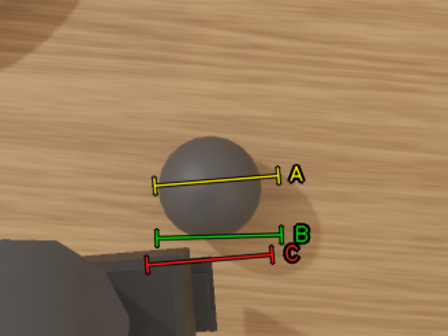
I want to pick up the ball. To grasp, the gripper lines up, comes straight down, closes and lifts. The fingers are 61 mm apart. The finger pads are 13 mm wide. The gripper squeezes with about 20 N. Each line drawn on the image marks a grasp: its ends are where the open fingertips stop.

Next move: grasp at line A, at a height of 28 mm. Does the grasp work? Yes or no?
Yes
